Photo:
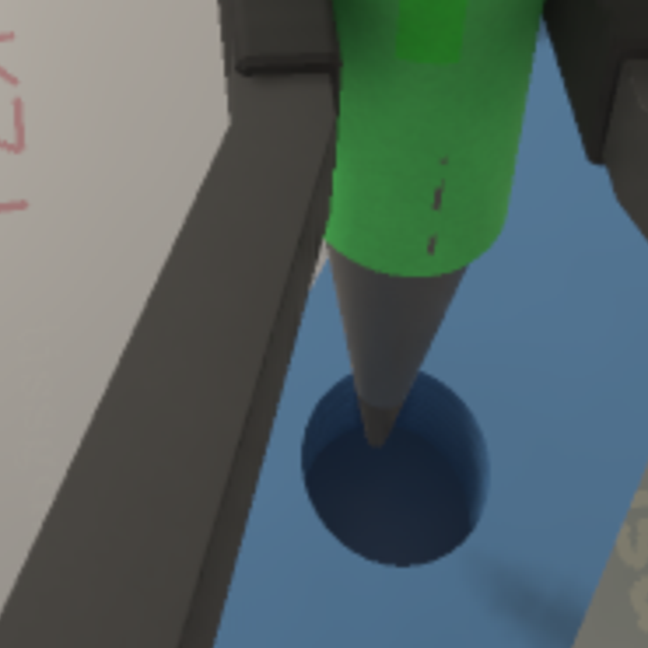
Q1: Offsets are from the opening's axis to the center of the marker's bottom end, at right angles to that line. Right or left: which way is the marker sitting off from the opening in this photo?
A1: left
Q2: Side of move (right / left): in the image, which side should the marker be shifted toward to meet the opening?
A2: Right
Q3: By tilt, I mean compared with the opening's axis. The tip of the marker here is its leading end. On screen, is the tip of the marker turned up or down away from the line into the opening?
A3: down
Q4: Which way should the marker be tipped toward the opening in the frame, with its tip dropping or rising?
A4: rising
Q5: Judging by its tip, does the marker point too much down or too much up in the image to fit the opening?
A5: down
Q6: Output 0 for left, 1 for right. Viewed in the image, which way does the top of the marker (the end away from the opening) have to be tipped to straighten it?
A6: 0
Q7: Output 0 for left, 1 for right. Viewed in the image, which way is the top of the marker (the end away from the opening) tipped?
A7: 1
